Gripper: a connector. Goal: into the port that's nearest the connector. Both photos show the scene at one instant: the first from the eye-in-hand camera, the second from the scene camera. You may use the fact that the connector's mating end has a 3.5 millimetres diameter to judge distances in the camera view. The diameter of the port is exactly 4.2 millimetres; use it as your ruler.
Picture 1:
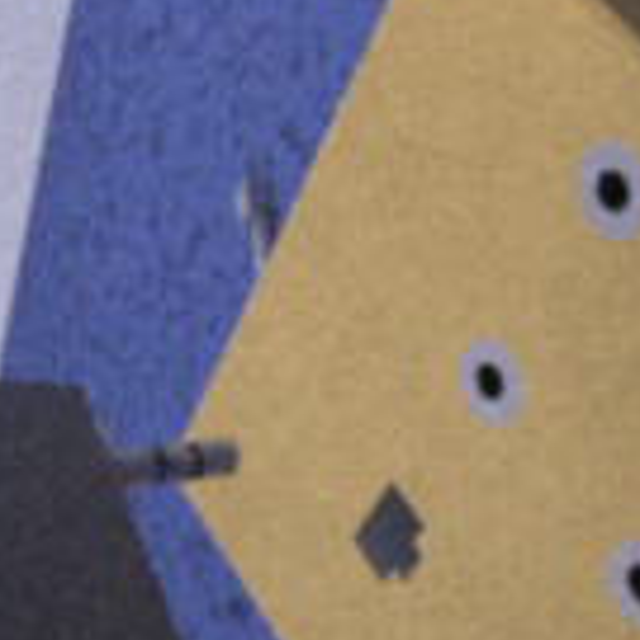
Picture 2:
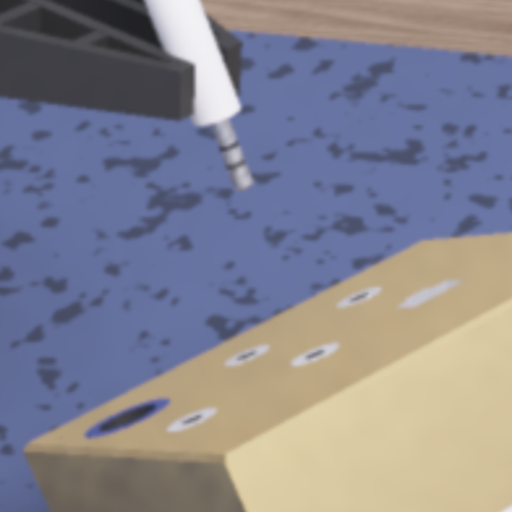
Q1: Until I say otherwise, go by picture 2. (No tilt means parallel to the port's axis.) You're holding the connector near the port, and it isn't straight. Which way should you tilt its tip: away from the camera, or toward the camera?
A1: toward
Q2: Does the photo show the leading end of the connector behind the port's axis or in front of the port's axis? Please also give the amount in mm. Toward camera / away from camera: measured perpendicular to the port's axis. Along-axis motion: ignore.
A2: 0 mm
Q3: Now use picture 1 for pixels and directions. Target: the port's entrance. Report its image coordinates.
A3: (489, 381)
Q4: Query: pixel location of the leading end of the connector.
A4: (233, 455)
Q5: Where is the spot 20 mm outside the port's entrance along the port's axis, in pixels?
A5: (343, 424)
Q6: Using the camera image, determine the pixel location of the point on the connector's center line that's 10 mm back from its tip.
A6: (135, 467)
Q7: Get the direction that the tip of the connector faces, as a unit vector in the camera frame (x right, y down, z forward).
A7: [0.90, -0.08, 0.44]
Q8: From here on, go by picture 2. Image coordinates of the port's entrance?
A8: (314, 354)
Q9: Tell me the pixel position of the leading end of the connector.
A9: (244, 187)
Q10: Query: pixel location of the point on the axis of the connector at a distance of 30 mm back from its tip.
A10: (184, 31)
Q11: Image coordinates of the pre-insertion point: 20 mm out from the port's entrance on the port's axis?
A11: (272, 254)
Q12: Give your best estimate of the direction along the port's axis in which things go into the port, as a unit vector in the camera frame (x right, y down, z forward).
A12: [0.34, 0.90, 0.26]
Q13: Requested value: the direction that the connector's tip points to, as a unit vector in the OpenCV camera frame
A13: [0.29, 0.88, 0.38]
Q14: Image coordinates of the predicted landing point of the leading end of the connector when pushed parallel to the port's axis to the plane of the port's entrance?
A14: (314, 354)
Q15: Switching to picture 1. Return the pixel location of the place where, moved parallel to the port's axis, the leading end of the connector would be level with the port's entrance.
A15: (489, 381)
